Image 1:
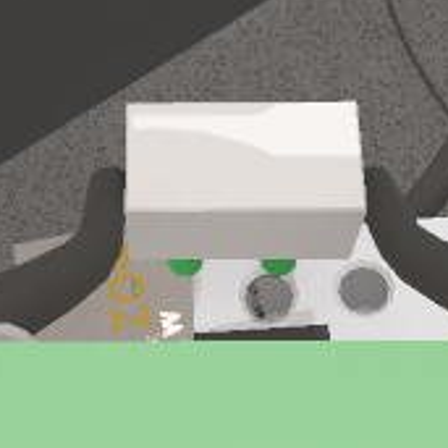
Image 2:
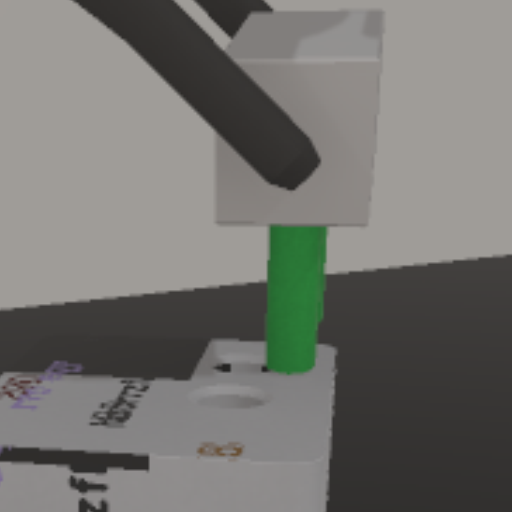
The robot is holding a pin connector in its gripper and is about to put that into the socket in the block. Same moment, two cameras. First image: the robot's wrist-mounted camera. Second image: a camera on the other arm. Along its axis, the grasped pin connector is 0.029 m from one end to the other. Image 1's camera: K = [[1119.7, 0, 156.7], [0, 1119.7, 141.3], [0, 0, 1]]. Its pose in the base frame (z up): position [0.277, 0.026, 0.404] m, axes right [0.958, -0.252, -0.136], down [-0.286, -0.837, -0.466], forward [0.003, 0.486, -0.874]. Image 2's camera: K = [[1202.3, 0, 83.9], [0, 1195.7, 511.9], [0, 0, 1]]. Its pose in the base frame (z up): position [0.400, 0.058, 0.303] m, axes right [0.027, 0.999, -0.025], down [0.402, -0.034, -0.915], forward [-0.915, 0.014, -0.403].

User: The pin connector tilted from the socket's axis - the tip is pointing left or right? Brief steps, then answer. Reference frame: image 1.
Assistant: Tip at (231,259)
20 mm back along its center line: (239,192)
If it were straight, that would be at (210,192)
The difference has a component of 27.9 px right
At about 8.84 px/mm, that's 27.9 / 8.84 = 3.2 mm
Its back end leans asin(3.2 / 20) = 9° that way, so its tip points left
=> Left
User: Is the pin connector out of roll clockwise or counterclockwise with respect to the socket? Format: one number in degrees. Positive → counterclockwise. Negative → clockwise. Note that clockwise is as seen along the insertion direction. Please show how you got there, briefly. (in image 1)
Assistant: Across its tip, its midline runs from (167,259) to (295,258)
Matched to the socket, that would run from (167,260) to (295,258)
So it's rolled about 1° clockwise
=> -1
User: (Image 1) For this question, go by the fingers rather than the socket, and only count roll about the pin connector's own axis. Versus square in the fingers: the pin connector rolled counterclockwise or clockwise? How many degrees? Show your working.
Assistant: Across its tip, its midline runs from (167,259) to (295,258)
Square in the fingers, that would run from (167,259) to (295,258)
So it's rolled about 0°
=> 0 degrees
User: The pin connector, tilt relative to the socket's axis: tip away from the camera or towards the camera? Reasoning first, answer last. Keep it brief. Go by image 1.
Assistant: Tip at (231,259)
20 mm back along its center line: (239,192)
If it were straight, that would be at (210,192)
The difference has a component of 4.8 px towards the camera
At about 7.93 px/mm, that's 4.8 / 7.93 = 0.6 mm
Its back end leans asin(0.6 / 20) = 2° that way, so its tip points away from the camera
=> Away
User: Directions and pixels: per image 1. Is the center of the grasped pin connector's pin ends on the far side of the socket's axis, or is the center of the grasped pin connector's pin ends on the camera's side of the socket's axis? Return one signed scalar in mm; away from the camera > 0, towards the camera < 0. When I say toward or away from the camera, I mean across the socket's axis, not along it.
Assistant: 6.3
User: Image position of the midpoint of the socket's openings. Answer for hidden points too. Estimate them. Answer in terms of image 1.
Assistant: (315,291)
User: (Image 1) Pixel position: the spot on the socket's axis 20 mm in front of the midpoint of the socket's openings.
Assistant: (305,228)
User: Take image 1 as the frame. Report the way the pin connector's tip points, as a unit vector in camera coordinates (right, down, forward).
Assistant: [0.02, 0.47, 0.88]
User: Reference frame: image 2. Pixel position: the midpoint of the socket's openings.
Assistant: (237,379)
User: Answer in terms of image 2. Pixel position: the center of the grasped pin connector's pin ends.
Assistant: (295,340)
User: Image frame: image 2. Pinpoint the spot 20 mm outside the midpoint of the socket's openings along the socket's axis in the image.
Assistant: (245,160)
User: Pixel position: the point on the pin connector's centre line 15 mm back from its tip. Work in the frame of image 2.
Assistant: (300,193)
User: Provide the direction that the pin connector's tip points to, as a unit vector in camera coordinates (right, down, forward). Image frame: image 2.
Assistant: [0.05, 0.86, 0.51]
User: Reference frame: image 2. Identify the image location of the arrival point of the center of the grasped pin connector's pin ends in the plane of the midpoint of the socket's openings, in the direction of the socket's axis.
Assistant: (294,354)
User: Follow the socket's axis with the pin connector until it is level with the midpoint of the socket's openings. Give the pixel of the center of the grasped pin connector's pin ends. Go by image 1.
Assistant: (233,263)
